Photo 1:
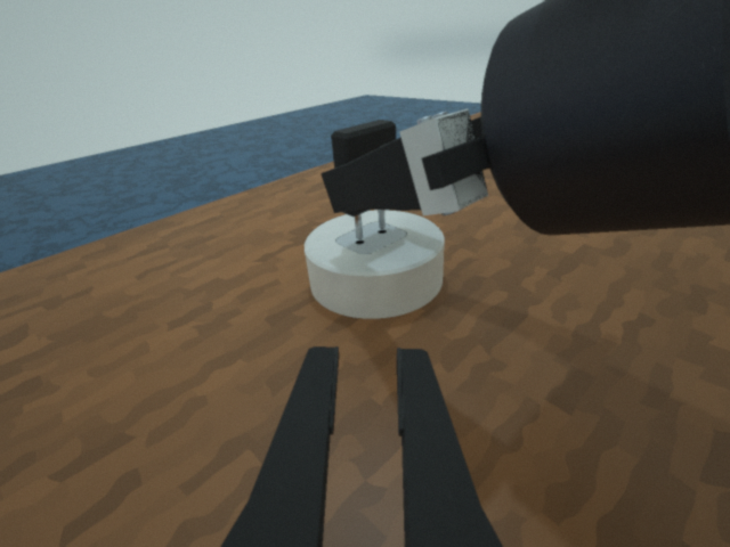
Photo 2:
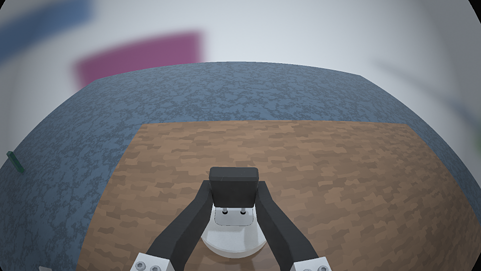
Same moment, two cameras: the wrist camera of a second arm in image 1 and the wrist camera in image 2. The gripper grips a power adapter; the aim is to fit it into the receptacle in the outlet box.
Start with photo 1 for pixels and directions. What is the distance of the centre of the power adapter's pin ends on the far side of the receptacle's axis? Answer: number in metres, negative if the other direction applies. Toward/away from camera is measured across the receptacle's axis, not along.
0.000
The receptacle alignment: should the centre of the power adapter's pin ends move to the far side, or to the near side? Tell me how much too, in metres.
0.000 m
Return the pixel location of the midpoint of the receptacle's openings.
[371, 236]
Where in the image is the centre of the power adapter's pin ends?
[371, 232]
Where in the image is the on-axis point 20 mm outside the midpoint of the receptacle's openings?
[369, 206]
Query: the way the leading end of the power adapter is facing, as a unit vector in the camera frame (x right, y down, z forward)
[0.07, 0.85, 0.53]
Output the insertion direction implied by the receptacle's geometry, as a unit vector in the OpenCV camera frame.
[0.07, 0.85, 0.53]
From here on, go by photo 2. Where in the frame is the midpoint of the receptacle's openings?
[234, 212]
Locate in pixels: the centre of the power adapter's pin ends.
[234, 211]
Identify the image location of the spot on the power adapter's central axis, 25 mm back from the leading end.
[234, 198]
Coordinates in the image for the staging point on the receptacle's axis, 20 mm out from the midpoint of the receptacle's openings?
[234, 202]
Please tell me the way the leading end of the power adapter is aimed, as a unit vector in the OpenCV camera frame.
[-0.01, 0.79, 0.61]
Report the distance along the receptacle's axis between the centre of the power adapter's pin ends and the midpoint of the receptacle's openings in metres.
0.003 m
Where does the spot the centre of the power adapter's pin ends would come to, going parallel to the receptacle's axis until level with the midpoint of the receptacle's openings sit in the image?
[234, 212]
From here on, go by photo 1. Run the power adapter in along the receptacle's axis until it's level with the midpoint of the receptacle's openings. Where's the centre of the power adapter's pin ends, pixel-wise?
[371, 236]
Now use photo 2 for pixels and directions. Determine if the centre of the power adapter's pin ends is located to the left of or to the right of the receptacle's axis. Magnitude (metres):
0.000 m
